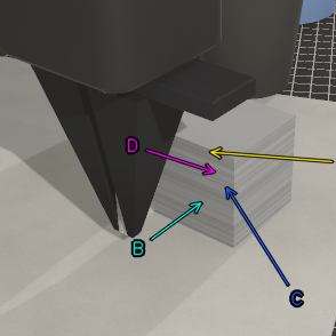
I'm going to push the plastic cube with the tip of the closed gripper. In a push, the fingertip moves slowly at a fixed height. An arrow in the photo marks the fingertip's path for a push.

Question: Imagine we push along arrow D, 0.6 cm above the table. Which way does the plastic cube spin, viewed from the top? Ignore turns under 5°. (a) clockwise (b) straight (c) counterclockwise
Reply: a
